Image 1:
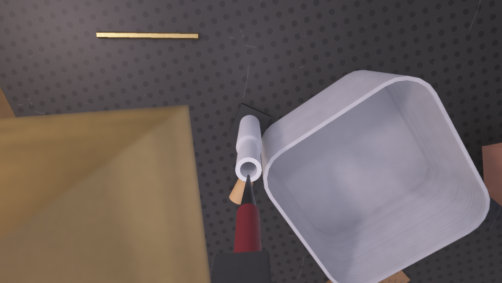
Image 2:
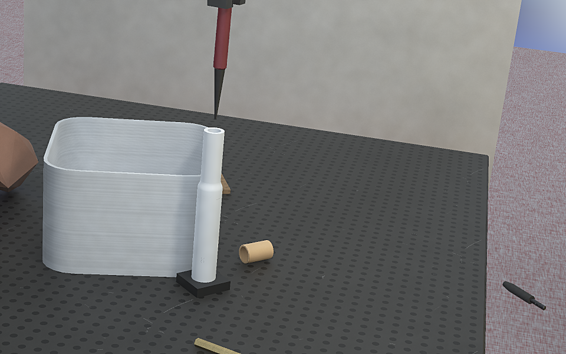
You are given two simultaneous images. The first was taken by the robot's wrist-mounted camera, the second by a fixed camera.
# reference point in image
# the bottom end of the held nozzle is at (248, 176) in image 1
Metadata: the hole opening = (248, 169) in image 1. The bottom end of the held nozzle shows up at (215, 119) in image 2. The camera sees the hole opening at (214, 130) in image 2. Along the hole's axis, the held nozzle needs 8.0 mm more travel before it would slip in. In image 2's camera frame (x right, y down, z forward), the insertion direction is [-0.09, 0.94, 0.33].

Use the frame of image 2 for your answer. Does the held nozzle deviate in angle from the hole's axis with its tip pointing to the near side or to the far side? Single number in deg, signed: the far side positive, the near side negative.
-2
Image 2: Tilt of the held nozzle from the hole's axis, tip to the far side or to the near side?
Near side
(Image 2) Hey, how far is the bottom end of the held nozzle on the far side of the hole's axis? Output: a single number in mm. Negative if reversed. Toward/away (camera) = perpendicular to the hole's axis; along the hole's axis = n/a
0.3
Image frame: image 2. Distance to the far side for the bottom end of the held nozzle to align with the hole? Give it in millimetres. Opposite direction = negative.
-0.3
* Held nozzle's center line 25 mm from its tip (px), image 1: (248, 199)
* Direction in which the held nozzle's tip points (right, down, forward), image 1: [0.00, -0.31, 0.95]
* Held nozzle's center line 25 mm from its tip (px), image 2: (218, 83)
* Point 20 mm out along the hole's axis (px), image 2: (216, 102)
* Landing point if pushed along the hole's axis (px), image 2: (214, 130)
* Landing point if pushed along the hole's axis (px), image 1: (248, 170)
